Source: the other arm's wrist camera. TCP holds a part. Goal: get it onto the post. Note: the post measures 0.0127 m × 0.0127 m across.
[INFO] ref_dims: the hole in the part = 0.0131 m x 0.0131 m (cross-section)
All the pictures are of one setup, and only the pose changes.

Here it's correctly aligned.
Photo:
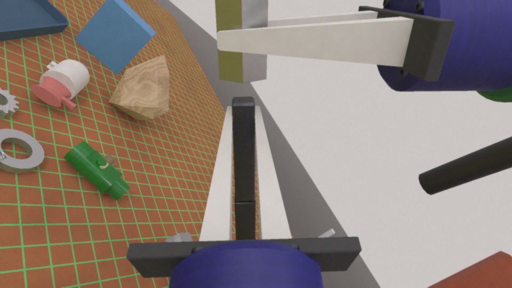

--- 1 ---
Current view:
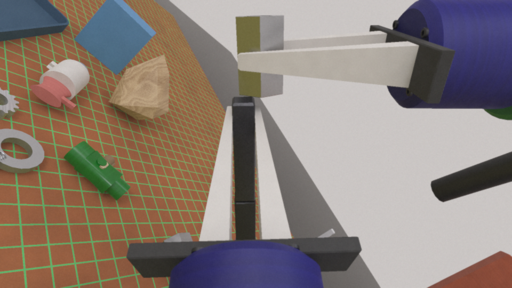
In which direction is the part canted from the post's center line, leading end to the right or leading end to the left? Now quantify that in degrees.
2° right

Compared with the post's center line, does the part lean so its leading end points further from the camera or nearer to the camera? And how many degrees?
4° nearer

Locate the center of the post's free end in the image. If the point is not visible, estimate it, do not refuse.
x=243, y=99

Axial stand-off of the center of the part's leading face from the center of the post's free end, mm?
2.0 mm

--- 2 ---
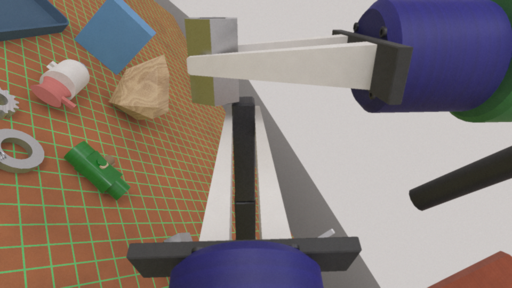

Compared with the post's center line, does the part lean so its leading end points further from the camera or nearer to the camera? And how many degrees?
3° nearer

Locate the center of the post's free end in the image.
x=243, y=99

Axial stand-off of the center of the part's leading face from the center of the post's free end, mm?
2.0 mm

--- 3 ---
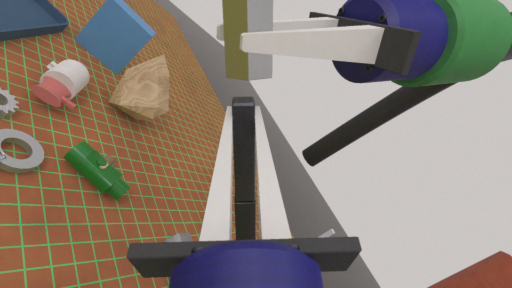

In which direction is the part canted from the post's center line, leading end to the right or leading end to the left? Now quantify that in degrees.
1° right

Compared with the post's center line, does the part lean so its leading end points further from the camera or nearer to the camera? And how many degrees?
5° nearer

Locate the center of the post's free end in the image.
x=243, y=99

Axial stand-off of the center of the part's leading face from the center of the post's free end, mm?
12.6 mm

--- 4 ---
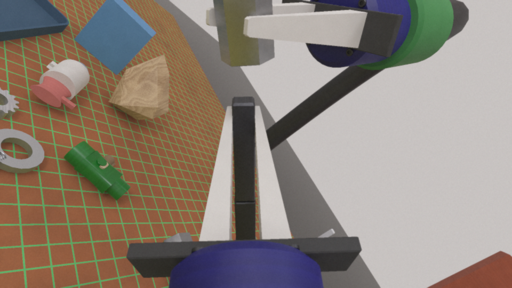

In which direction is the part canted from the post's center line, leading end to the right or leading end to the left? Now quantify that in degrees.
5° right

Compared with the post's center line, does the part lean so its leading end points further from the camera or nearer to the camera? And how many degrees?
2° further

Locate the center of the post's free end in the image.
x=243, y=99

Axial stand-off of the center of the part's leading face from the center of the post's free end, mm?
22.1 mm

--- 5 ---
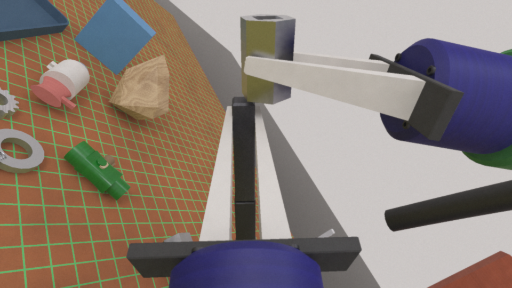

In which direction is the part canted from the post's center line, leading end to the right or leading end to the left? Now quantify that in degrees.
0°

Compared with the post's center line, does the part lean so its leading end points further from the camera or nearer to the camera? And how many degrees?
2° further

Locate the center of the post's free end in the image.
x=243, y=99

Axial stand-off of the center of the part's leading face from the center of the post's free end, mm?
2.1 mm

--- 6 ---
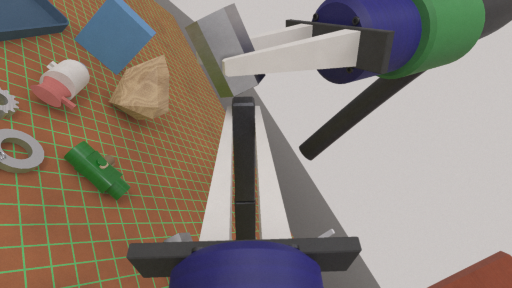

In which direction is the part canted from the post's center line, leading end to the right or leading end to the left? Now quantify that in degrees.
24° right

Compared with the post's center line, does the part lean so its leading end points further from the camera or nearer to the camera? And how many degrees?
4° nearer

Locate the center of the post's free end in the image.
x=243, y=99

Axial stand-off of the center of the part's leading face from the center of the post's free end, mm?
6.1 mm

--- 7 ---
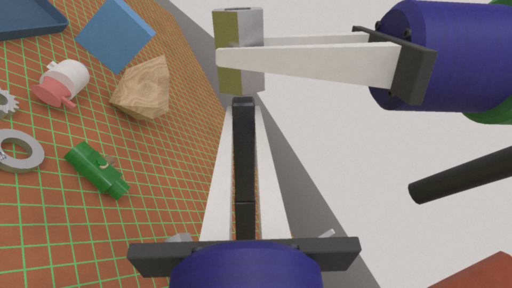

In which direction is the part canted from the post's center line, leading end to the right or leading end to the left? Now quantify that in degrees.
2° right

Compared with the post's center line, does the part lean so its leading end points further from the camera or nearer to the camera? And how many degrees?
0°

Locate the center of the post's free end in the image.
x=243, y=99

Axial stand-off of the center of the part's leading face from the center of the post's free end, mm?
5.7 mm
